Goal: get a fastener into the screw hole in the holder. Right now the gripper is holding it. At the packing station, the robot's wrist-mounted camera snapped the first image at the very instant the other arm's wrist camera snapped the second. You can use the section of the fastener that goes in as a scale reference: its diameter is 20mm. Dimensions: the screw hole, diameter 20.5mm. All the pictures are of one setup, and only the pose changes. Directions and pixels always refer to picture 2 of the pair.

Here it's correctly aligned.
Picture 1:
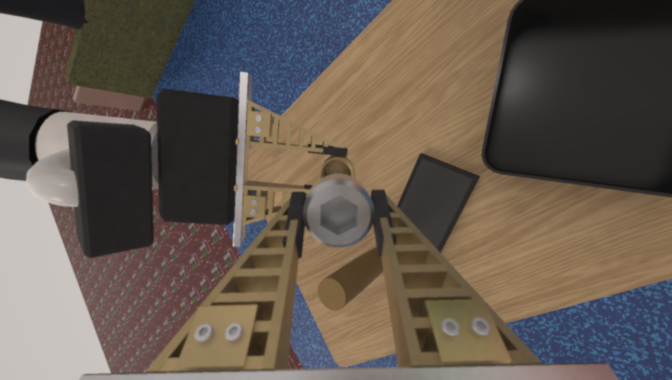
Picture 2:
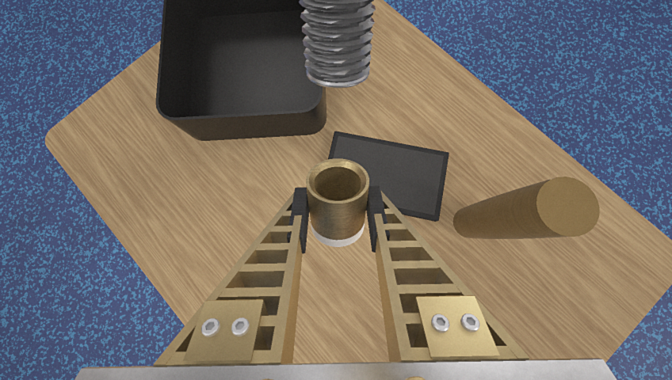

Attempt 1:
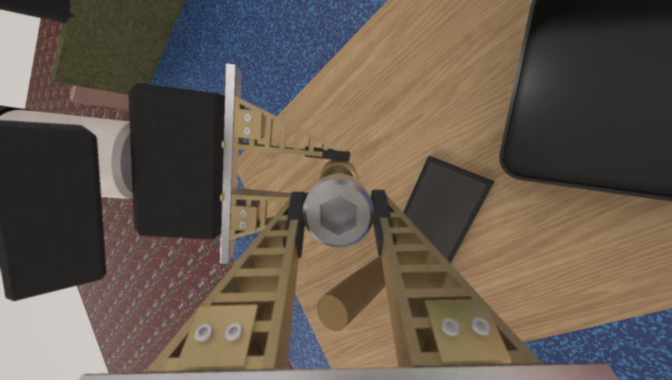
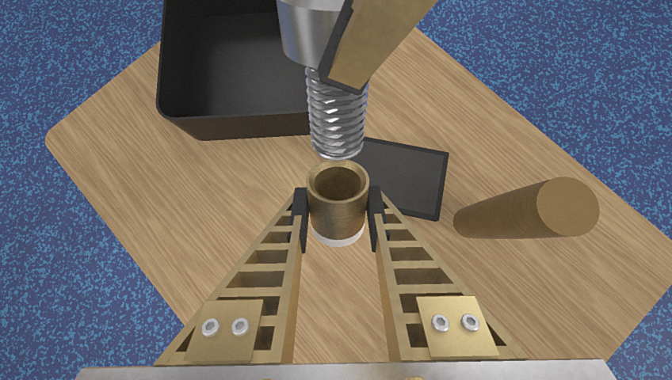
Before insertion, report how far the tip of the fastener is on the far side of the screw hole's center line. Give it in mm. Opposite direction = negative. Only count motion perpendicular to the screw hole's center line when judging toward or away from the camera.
0.0
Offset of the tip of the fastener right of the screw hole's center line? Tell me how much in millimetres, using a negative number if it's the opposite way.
-0.1

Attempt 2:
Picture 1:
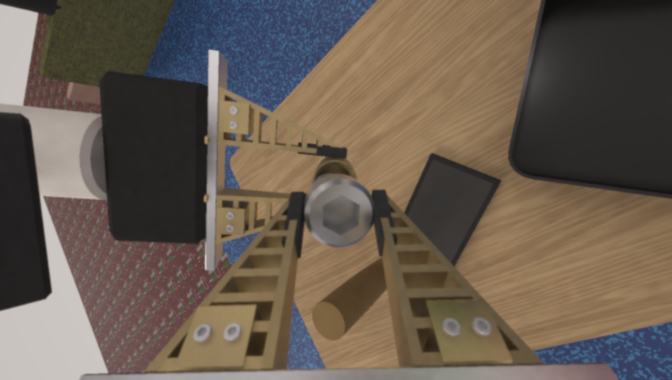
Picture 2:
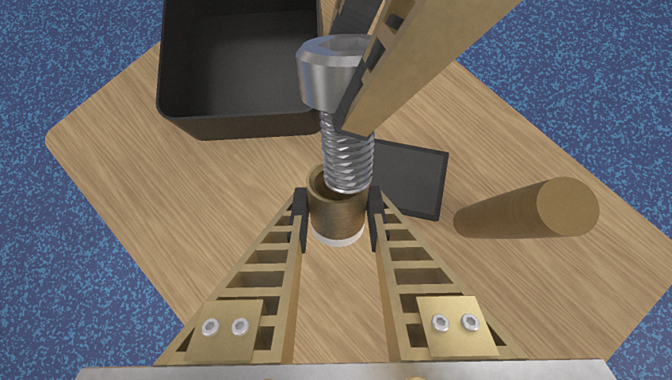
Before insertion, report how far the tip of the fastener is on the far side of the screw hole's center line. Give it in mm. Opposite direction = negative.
-3.0
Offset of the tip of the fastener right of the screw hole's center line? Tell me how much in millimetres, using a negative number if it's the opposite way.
4.3

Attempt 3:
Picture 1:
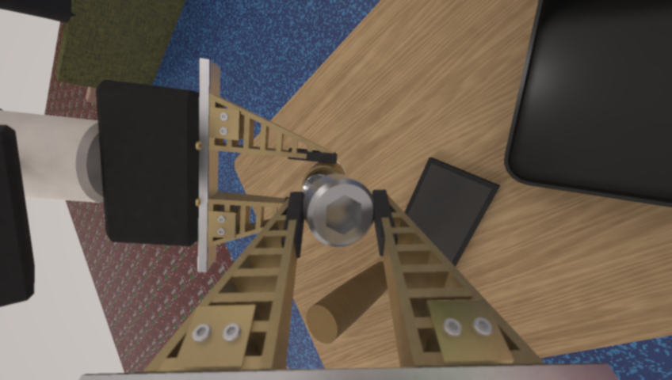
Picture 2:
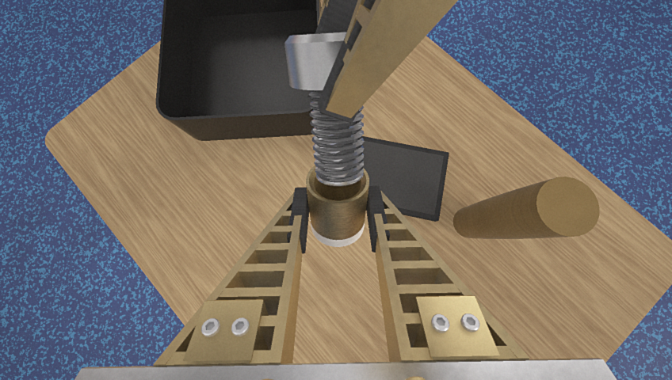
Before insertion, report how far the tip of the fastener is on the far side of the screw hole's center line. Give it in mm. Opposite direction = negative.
-2.7
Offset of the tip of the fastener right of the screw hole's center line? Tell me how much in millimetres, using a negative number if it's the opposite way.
0.9
